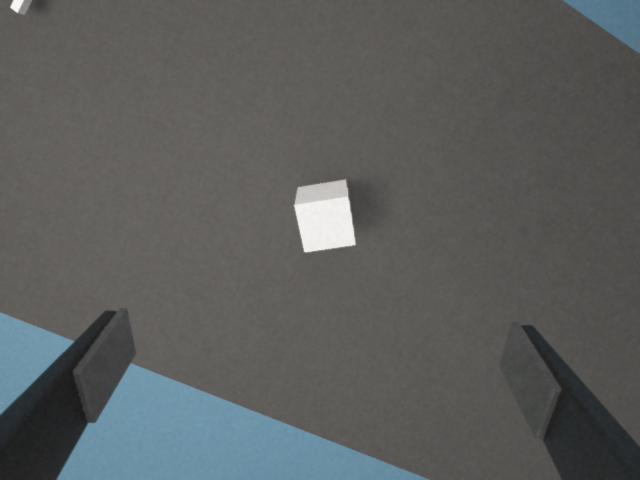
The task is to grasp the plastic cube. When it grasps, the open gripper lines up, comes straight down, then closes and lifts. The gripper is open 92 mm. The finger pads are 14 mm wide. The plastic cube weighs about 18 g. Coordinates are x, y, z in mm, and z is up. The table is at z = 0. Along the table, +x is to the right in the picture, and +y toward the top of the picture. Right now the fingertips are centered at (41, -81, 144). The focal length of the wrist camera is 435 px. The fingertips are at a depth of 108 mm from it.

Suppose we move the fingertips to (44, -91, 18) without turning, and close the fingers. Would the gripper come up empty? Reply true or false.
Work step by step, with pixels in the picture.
Open fingertips: (241, 194) and (418, 200)
Their height above the table: 18 mm
Way in: clear.
The fingers overlap it by 9 mm from their tips.
Width at the pads: 28 mm
Once gripped, the pads press on it about 5° from head-on.
Weight: about 18 g
Center of mass: (325, 215), 11 mm horizontally from the middle of where it's gripped
The pads can hold that.
Answer: false

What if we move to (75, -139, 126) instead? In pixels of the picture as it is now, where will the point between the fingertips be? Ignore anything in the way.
(418, 439)

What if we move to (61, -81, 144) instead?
(397, 338)
